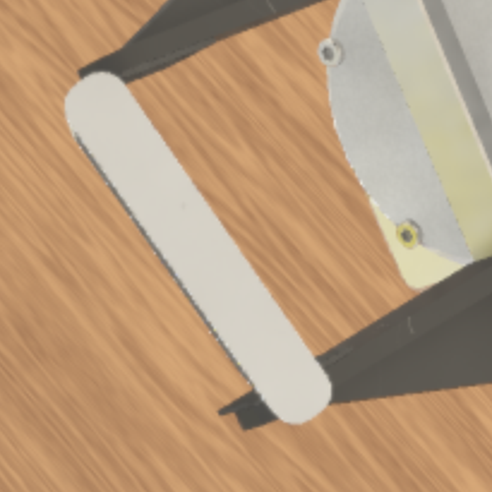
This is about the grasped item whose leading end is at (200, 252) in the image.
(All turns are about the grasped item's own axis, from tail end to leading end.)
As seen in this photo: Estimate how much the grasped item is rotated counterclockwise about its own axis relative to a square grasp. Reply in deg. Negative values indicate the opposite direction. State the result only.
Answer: 10.6
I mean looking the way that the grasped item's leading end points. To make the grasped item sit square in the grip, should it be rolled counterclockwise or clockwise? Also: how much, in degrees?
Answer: counterclockwise, 10.6°
